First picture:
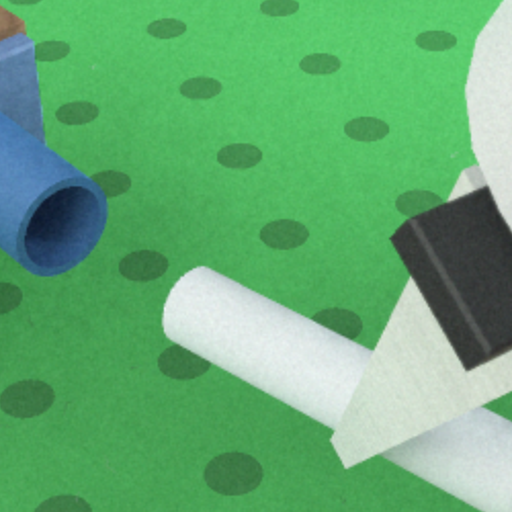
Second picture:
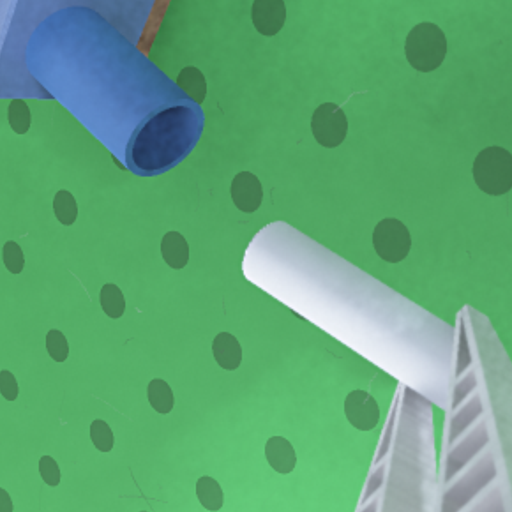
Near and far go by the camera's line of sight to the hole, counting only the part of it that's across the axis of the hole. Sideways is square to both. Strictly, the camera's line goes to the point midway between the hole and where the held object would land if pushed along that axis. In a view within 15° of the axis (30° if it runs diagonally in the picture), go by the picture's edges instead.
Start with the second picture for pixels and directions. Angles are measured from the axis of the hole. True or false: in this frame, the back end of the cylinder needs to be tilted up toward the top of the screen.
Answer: False

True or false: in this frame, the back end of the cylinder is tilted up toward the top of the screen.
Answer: True

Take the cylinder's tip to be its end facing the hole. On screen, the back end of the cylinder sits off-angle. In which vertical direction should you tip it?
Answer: Down

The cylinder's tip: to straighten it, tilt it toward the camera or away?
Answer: Toward, by 6°.

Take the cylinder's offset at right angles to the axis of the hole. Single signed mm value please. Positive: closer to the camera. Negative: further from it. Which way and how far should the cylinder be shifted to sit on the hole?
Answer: -5

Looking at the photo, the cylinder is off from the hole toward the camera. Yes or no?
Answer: Yes

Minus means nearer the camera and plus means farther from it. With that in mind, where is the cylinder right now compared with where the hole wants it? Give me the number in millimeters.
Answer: -5 mm
